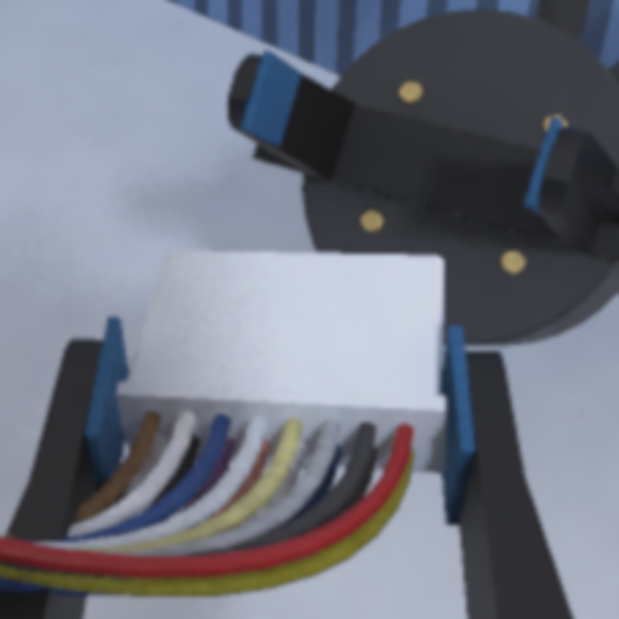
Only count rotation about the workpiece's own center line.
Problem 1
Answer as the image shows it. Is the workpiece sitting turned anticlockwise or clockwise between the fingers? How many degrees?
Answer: anticlockwise, 5°
